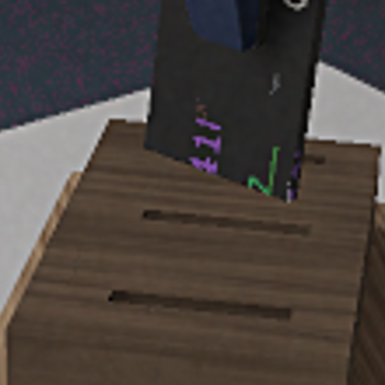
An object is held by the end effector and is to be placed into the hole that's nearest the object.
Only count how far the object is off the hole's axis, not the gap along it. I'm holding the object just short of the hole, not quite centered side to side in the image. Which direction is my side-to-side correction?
Leftward.
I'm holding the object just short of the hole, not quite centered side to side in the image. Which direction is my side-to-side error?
Rightward.
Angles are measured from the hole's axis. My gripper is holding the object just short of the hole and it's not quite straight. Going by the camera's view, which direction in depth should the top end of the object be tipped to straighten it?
Toward the camera
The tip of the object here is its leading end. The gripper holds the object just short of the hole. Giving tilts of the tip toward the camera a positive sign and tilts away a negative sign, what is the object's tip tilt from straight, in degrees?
+8°
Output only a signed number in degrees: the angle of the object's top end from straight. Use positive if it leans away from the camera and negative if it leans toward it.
8
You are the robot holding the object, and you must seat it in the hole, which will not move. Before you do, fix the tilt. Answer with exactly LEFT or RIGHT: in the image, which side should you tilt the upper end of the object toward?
LEFT
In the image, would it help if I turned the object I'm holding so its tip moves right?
Yes
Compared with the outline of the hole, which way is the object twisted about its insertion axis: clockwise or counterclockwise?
It's twisted clockwise.
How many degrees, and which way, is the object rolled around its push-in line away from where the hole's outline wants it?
29° clockwise.
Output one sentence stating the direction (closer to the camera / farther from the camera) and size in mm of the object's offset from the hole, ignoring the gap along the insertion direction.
The object is 2.1 mm farther from the camera.
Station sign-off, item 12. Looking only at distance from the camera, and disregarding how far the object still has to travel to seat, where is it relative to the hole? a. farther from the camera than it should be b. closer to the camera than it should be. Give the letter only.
a
